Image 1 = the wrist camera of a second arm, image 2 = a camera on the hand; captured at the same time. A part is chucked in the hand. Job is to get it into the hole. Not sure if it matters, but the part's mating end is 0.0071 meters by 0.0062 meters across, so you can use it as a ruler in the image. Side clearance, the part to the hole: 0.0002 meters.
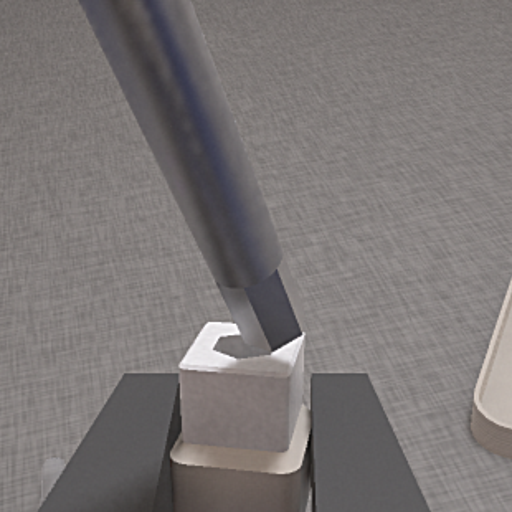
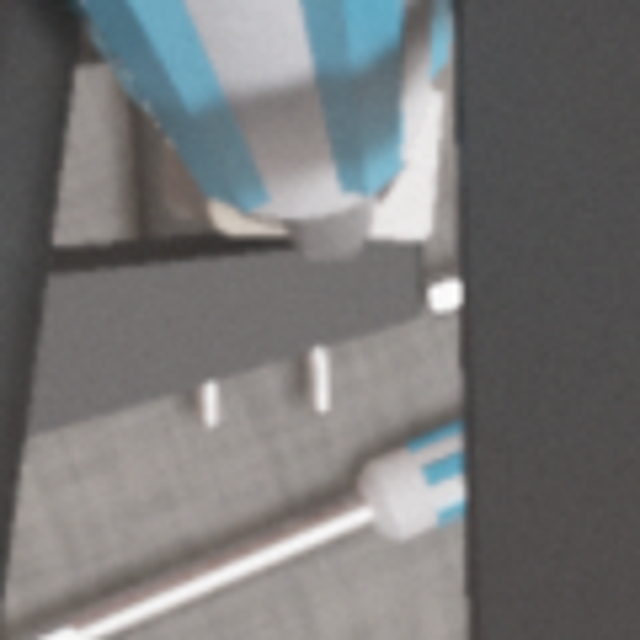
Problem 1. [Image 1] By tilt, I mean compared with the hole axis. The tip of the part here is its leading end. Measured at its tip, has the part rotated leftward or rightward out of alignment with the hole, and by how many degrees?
Rightward, 17°
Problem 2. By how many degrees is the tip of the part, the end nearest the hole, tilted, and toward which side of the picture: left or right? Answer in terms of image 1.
17° to the right
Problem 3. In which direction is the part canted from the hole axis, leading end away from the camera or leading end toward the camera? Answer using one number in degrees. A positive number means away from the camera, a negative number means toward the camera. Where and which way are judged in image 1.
26
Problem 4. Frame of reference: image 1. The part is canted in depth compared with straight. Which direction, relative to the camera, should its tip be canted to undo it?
Toward the camera
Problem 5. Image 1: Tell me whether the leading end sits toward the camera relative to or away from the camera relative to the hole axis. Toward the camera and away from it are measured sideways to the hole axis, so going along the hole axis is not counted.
toward
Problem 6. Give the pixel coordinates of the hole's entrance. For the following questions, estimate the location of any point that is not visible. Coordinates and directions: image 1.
[244, 345]
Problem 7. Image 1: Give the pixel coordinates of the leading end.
[275, 328]
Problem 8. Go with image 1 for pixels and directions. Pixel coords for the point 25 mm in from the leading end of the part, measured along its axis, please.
[188, 124]
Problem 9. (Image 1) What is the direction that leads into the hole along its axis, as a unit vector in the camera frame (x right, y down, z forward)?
[-0.02, 0.86, 0.50]
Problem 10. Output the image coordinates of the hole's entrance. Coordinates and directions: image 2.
[365, 162]
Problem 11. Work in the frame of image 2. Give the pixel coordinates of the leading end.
[330, 221]
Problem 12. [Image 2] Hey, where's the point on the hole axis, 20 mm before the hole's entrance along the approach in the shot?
[487, 195]
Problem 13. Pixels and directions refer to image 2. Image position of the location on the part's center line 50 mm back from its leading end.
[306, 127]
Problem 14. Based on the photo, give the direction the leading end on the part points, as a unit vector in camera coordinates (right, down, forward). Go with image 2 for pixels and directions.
[0.02, 0.20, 0.98]
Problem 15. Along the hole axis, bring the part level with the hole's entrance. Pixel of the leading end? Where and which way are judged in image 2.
[307, 213]
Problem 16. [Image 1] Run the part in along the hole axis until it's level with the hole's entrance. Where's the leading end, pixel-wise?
[275, 365]
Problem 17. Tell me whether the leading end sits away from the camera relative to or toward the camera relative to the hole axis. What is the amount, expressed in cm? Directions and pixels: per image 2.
toward, 0.4 cm
